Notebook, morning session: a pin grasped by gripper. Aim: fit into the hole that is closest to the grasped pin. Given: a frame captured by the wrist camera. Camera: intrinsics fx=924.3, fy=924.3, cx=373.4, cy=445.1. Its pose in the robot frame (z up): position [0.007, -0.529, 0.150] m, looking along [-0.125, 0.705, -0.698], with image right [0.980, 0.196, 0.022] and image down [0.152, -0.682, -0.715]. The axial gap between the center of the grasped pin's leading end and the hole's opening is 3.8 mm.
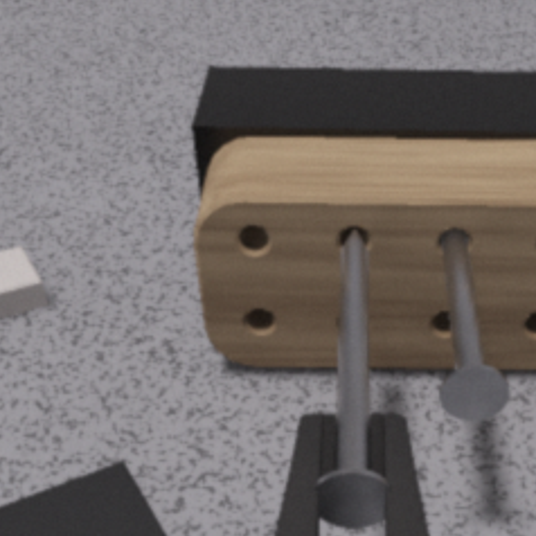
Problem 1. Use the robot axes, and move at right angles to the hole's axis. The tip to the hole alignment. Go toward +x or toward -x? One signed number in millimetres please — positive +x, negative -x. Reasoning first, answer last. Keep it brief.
Move to the right ≈ -0.1 mm, along [0.98, 0.21, 0.00]
Move further from the camera ≈ 4.9 mm, along [0.00, 0.00, -1.00]
x: -0.1 × 0.98 + 4.9 × 0.0 = -0.1 mm
So: -0.1
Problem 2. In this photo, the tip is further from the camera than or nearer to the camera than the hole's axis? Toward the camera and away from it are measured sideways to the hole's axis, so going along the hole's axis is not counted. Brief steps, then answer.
Tip at [354, 231], hole at [354, 241]
Gap along the axis ≈ 3.8 mm
Pushed straight in, it lands at [354, 221]
Its miss has a component of 19.7 px nearer to the camera
Scale that way ≈ 4.0 px/mm
Offset = 19.7 / 4.0 = 4.9 mm
So: nearer
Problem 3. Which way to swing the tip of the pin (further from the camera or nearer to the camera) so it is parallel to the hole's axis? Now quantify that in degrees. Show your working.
If it were straight, the pin would be seen about 31° from end-on
It's seen about 31° from end-on
Its rear end leans 31 - 31 = 0°
So: 0°
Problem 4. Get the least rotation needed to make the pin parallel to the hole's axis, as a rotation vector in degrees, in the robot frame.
[0, 0, 0]
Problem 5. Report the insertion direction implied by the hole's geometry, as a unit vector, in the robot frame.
[-0.21, 0.98, 0.00]
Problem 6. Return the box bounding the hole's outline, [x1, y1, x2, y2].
[339, 228, 368, 254]
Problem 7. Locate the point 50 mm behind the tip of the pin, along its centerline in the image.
[353, 382]
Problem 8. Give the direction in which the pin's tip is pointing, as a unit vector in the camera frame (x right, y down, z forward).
[-0.01, -0.70, 0.72]
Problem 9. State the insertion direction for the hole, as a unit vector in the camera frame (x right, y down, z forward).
[-0.01, -0.70, 0.72]
